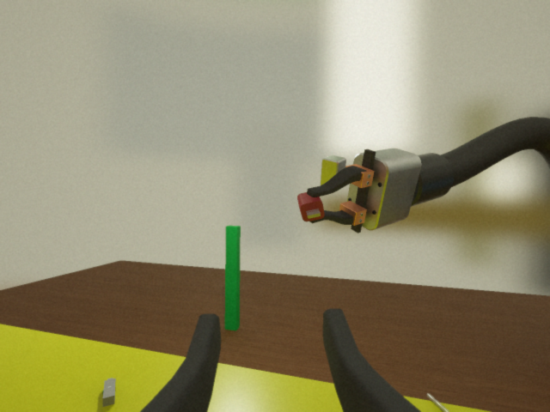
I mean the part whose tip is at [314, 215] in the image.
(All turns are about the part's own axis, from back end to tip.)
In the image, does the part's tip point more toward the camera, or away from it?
Toward
